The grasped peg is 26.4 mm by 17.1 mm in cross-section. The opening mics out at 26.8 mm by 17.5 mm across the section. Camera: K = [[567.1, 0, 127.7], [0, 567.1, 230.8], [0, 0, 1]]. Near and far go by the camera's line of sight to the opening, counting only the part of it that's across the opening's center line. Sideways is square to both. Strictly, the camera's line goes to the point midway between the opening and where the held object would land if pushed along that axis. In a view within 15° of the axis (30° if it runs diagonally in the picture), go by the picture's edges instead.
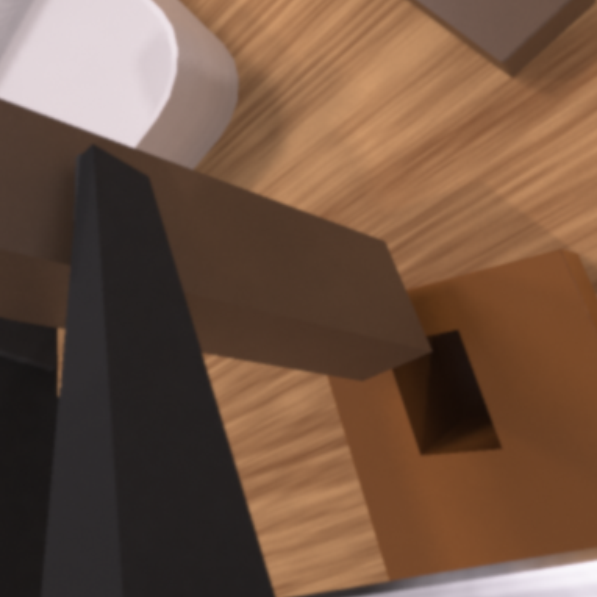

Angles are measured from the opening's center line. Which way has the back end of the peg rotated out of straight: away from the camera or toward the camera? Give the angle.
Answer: Away from the camera, 11°
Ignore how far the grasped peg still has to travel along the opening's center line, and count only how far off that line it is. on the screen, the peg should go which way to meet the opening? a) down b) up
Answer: a
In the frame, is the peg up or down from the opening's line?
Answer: It's up from the line in the frame.
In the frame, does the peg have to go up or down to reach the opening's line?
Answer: It has to go down in the frame.
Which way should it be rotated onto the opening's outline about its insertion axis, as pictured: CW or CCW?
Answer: CW
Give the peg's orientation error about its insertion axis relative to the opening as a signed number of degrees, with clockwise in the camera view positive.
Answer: -11°
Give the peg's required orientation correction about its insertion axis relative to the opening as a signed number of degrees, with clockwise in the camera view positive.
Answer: 11°
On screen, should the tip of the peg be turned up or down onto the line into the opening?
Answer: up
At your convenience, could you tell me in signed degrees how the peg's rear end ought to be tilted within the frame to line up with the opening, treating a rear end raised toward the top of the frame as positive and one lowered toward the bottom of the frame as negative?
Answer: -19°
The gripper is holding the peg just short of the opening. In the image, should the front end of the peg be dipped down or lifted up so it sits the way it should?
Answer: up
